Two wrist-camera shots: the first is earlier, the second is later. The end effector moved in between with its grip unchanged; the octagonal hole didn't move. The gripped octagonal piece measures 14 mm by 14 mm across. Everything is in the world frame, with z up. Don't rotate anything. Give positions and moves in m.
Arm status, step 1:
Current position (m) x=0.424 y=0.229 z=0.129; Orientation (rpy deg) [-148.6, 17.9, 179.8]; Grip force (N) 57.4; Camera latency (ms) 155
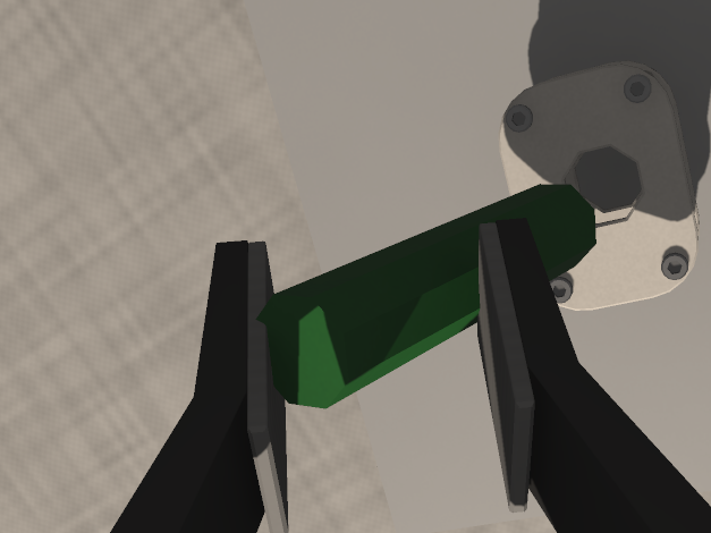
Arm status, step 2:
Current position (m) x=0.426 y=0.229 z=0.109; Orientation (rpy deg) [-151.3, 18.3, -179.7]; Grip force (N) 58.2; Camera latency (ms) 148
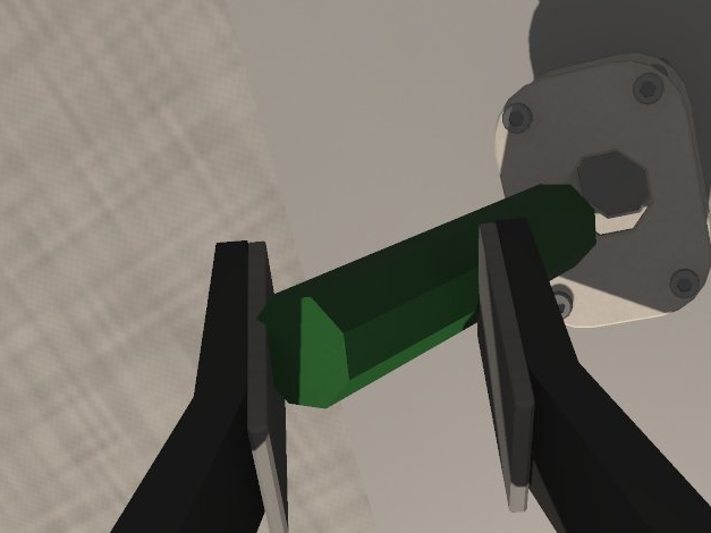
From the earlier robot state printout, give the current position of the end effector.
x=0.426 y=0.229 z=0.109
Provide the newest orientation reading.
[-151.3, 18.3, -179.7]
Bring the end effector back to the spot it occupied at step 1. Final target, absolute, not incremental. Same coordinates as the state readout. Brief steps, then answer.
Now at x=0.426 y=0.229 z=0.109
Move by x=-0.002 y=0.000 z=0.020
x: 0.426 - 0.002 = 0.424
y: 0.229 + 0.000 = 0.229
z: 0.109 + 0.020 = 0.129
Answer: x=0.424 y=0.229 z=0.129
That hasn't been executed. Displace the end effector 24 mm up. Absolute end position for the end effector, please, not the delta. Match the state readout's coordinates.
x=0.426 y=0.229 z=0.133
